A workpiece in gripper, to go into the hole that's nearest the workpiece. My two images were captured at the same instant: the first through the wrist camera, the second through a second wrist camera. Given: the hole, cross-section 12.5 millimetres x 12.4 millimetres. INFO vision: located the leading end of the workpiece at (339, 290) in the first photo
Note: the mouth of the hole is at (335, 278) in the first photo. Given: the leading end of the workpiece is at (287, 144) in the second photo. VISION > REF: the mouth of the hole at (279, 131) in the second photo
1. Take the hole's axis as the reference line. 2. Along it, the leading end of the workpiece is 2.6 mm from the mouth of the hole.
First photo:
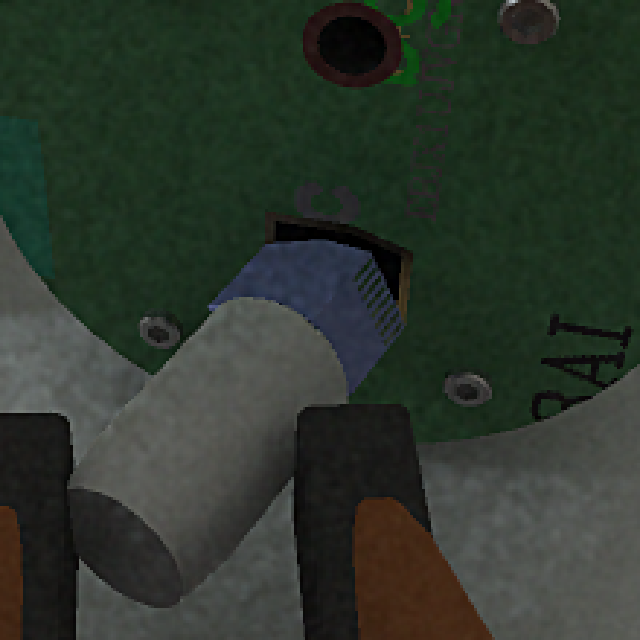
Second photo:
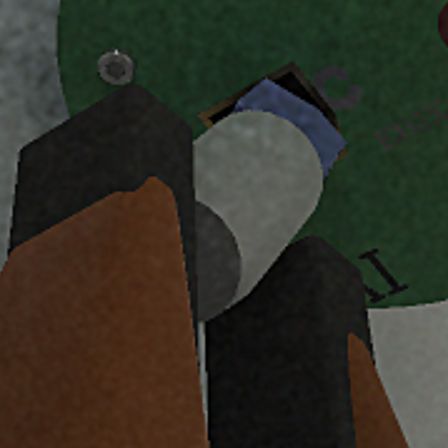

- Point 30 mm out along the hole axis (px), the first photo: (265, 514)
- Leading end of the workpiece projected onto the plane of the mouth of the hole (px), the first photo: (344, 272)
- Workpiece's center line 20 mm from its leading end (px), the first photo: (226, 421)
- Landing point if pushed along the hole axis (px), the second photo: (289, 132)
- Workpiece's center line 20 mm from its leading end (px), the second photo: (233, 200)

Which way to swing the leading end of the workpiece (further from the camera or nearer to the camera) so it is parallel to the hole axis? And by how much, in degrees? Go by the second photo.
13 degrees nearer

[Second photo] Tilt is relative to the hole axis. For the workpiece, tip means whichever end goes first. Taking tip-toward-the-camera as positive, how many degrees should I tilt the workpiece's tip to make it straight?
13 degrees
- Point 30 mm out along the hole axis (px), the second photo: (247, 291)

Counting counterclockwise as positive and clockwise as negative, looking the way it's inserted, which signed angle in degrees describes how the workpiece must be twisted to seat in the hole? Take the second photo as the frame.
-30°

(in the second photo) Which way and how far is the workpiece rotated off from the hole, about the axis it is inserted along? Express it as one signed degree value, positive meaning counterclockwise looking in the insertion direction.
+30°
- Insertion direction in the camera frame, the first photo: [0.31, -0.65, 0.69]
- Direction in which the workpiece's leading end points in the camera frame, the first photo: [0.59, -0.57, 0.57]
